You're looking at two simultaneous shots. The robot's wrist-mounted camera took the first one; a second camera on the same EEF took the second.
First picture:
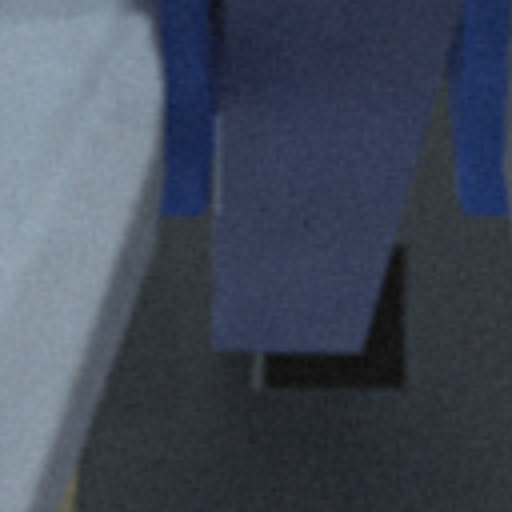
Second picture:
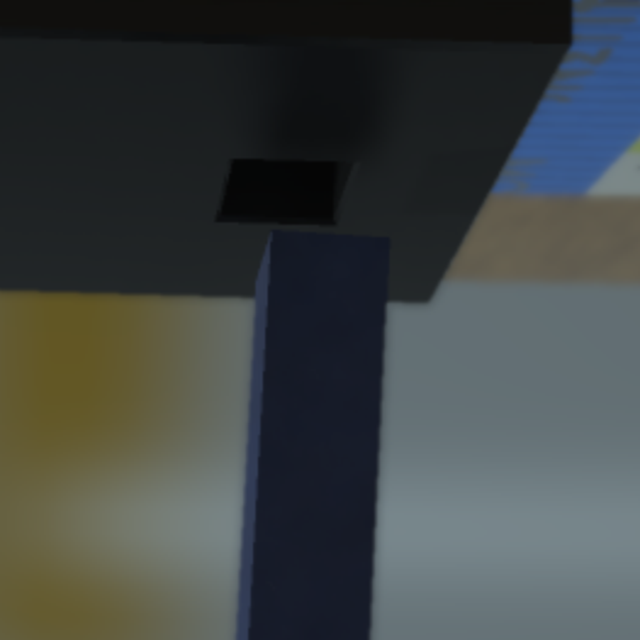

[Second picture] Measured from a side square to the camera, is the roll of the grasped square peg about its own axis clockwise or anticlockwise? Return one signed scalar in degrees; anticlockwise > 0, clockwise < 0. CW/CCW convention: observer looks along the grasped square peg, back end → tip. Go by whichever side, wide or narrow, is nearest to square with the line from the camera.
-8
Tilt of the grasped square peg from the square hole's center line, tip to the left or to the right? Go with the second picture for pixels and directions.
right
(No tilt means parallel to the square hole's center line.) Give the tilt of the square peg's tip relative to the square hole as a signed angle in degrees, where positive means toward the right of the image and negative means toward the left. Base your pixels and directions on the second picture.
+2°
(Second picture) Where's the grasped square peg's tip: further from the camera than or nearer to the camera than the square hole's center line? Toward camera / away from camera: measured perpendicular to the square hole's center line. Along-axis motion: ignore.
further
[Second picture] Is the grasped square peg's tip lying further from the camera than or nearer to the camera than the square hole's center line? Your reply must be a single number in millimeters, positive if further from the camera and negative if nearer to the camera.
1.8
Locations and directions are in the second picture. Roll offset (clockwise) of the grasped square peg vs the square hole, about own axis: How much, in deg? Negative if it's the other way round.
0
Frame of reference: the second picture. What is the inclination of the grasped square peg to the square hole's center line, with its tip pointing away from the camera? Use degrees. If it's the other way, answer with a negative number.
0
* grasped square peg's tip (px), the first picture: (286, 281)
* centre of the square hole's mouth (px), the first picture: (334, 317)
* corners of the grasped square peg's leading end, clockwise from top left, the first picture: (215, 211), (359, 214), (360, 352), (212, 349)
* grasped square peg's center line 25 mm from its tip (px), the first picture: (301, 181)
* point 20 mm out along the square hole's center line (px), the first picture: (339, 246)
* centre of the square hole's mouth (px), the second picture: (285, 193)
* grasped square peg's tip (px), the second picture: (320, 261)
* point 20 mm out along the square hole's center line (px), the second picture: (282, 385)
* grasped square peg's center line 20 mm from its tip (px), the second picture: (310, 452)
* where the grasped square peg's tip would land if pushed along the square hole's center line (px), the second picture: (321, 200)
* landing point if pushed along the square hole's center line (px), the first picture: (286, 303)
